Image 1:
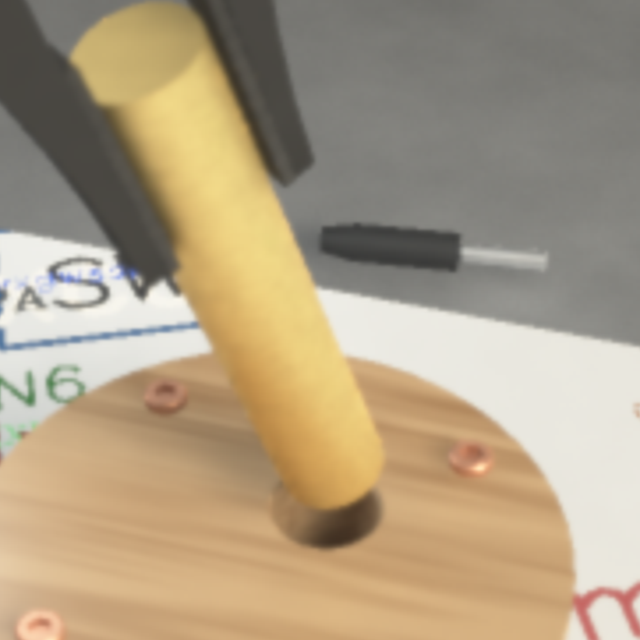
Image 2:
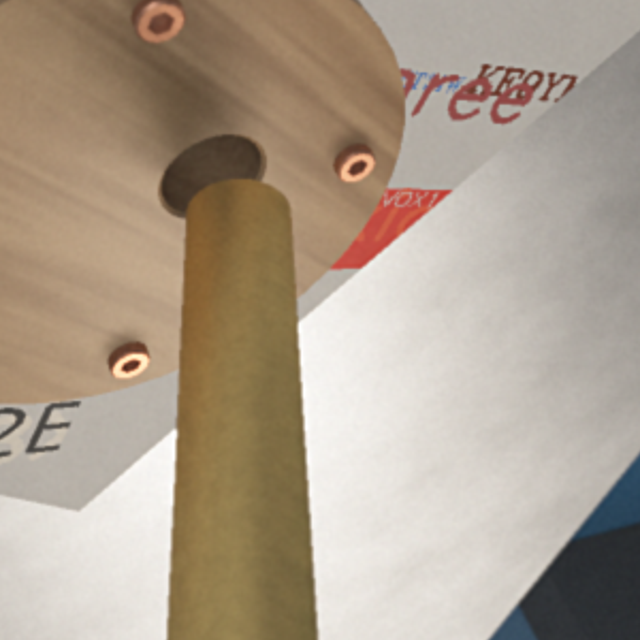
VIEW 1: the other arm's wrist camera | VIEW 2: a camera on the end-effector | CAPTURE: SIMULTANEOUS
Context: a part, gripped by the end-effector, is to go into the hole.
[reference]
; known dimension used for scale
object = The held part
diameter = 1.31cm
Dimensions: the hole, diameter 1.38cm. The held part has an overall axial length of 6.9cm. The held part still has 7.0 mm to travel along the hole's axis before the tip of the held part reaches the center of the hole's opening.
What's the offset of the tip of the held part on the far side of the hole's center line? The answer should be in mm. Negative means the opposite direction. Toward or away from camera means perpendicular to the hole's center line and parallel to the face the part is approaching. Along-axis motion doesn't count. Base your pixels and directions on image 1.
1
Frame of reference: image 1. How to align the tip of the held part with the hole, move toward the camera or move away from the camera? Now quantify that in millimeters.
1 mm toward
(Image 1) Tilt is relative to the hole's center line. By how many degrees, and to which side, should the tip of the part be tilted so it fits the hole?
16° to the left
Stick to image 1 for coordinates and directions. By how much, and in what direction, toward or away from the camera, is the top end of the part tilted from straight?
12° toward the camera
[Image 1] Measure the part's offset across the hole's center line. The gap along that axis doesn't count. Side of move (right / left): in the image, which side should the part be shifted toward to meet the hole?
Left
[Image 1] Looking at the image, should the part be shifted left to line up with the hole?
Yes
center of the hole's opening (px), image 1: (325, 506)
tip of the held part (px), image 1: (332, 463)
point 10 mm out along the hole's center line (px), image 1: (326, 449)
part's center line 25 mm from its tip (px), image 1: (274, 342)
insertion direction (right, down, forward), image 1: [0.00, 0.72, 0.69]
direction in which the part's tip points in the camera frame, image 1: [0.28, 0.55, 0.79]
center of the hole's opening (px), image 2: (213, 177)
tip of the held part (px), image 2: (239, 215)
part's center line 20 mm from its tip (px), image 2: (240, 360)
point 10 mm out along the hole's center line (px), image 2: (240, 235)
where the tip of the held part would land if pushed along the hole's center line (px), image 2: (220, 175)
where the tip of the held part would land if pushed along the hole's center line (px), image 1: (331, 503)
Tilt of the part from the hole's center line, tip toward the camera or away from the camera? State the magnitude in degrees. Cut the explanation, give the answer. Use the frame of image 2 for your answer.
6° away
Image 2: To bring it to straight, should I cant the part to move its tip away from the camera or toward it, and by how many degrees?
Tip toward the camera, 6°
